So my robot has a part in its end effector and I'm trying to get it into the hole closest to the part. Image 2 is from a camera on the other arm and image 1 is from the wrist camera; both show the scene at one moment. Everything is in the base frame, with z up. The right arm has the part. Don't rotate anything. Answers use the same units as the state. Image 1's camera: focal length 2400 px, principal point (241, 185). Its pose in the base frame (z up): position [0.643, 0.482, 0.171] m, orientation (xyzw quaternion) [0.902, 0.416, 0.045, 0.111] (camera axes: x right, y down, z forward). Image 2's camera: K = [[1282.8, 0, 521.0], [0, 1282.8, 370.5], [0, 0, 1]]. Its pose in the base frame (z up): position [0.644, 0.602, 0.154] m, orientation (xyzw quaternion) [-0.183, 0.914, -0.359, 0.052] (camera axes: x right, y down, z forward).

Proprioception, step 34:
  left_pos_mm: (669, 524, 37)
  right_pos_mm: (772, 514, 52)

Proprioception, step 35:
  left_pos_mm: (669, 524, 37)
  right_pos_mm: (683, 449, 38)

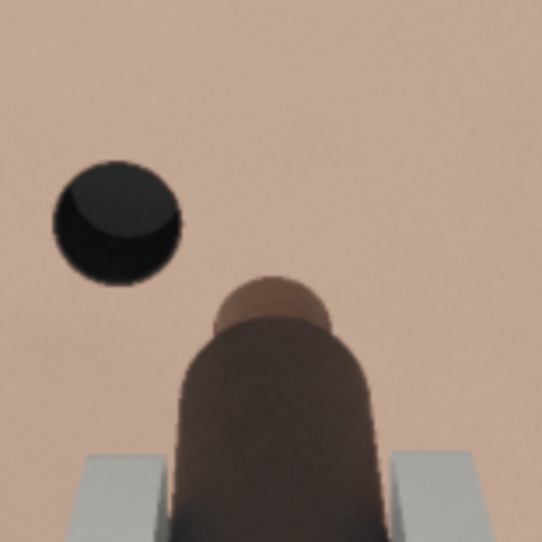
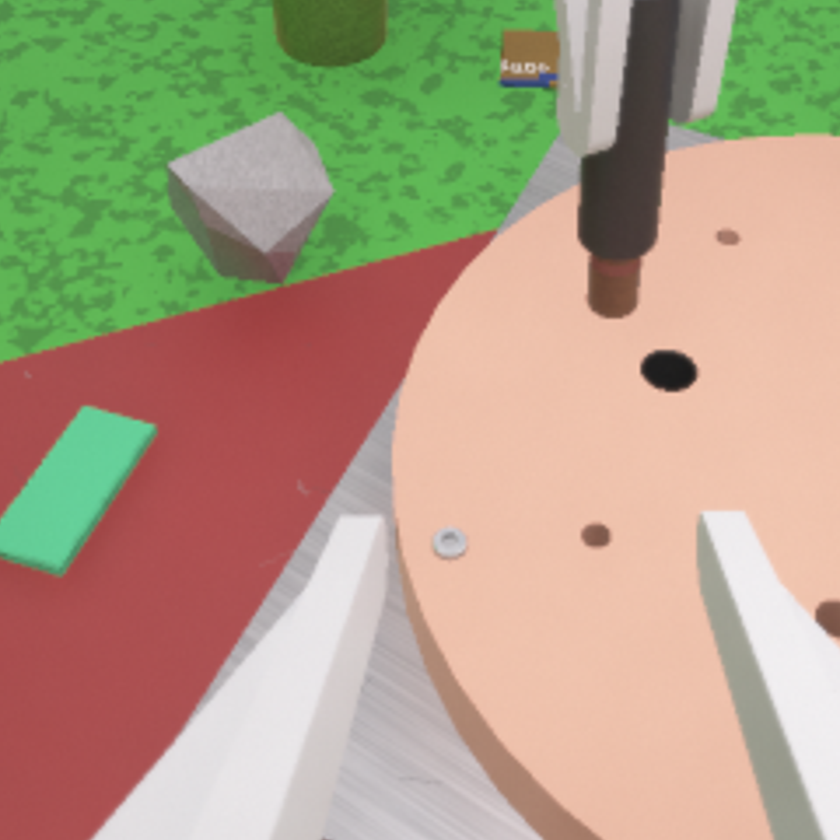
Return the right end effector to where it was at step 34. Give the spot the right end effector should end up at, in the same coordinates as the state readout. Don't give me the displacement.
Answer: (772, 514, 52)

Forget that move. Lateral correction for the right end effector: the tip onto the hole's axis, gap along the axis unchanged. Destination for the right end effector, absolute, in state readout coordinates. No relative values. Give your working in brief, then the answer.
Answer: Now at (683, 449, 38)
Move by (-10, -8, 0)
x: 683 - 10 = 673
y: 449 - 8 = 441
z: 38 + 0 = 38
Final answer: (673, 441, 38)
